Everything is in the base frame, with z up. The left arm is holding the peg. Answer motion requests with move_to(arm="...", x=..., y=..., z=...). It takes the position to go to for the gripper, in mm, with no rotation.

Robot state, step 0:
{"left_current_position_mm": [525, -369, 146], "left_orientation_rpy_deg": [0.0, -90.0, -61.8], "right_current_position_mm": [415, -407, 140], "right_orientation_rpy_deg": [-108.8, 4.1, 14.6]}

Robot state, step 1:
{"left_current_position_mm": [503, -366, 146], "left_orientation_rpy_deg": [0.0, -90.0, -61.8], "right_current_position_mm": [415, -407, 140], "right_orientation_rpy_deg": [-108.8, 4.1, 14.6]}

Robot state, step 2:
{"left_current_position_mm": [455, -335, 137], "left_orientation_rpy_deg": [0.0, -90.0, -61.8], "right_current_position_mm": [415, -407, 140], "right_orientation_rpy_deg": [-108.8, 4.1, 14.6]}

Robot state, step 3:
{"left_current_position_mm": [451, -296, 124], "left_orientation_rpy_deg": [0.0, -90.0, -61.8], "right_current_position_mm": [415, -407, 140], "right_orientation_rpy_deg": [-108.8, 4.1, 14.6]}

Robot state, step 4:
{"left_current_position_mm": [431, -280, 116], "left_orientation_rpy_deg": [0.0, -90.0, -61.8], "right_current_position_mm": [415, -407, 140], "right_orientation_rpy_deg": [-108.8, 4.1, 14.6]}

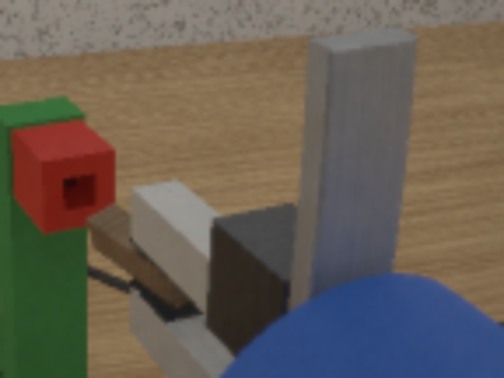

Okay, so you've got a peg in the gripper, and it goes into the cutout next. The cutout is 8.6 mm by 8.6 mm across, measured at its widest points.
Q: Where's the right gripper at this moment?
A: [415, -407, 140]
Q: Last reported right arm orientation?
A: [-108.8, 4.1, 14.6]
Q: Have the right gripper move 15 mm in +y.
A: move_to(arm="right", x=415, y=-392, z=140)
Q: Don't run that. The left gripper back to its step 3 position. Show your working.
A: Now at [431, -280, 116]
Move by [20, -16, 8]
x: 431 + 20 = 451
y: -280 - 16 = -296
z: 116 + 8 = 124
=> move_to(arm="left", x=451, y=-296, z=124)
